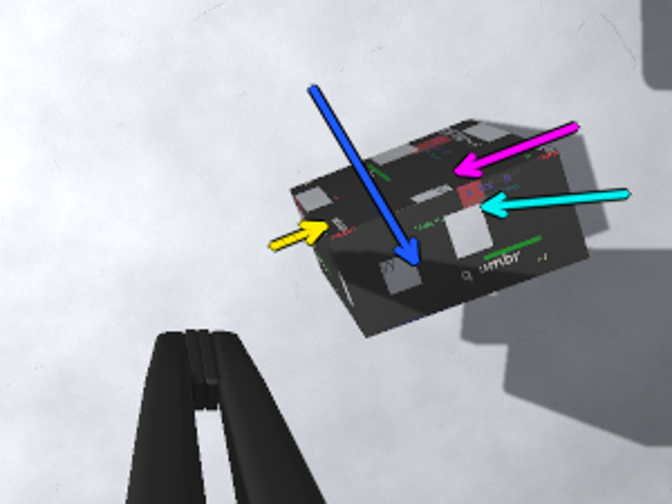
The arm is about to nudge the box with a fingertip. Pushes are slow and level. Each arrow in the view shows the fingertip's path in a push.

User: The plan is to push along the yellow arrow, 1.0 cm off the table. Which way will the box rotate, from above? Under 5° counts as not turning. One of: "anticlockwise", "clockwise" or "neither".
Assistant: neither
